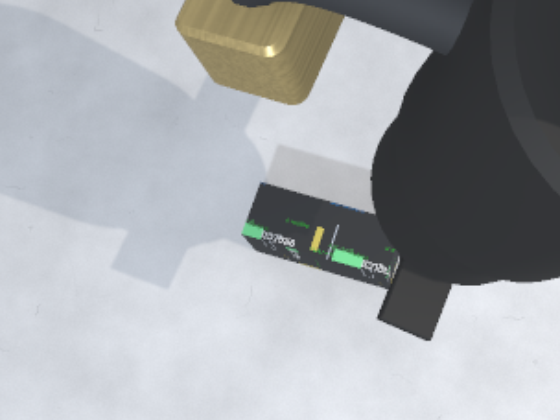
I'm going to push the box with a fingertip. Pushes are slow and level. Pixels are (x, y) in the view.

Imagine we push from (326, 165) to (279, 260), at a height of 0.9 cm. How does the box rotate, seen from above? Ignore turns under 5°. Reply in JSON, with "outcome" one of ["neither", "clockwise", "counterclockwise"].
{"outcome": "counterclockwise"}
